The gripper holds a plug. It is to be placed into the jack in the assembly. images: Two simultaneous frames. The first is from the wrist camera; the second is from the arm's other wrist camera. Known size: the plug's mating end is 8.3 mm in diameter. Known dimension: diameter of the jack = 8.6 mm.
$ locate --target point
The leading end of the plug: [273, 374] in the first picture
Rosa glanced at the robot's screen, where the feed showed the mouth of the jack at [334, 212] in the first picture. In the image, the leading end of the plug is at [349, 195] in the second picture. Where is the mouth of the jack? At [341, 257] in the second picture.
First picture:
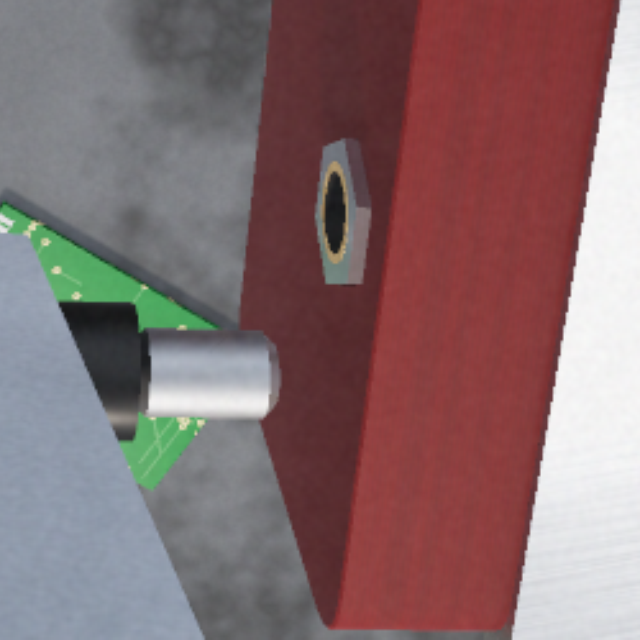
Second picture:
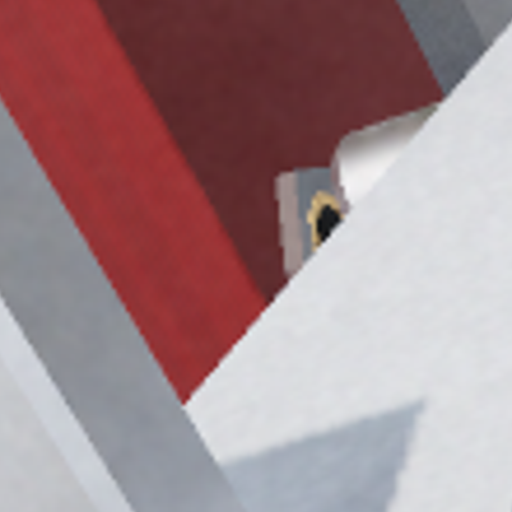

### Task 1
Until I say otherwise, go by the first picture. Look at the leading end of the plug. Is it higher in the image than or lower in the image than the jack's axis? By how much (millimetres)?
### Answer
lower, 16.1 mm

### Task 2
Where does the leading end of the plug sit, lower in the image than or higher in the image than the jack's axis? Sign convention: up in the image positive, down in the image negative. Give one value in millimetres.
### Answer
-16.1

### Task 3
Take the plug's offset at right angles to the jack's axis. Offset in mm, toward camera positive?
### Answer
5.7 mm

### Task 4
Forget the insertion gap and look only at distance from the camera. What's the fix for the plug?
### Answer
Move it away from the camera.
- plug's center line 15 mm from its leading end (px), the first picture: [122, 371]
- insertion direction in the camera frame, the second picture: [-0.92, 0.32, 0.22]
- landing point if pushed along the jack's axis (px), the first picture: [352, 376]
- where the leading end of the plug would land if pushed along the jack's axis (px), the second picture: [249, 230]
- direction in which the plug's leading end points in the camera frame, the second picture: [-0.92, 0.32, 0.22]

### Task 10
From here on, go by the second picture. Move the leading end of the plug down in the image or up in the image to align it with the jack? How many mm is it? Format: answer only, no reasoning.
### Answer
down, 4.2 mm

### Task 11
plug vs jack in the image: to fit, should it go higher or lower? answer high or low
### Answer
low
